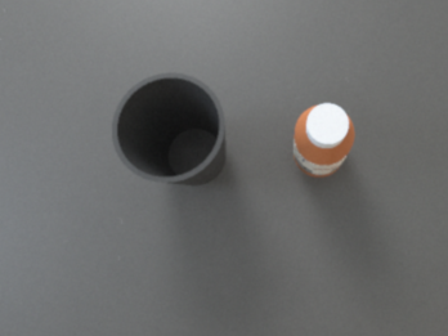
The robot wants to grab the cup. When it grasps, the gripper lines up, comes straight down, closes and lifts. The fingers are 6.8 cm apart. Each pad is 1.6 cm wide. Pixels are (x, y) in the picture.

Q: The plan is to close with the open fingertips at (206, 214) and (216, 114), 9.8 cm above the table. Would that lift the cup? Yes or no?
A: No
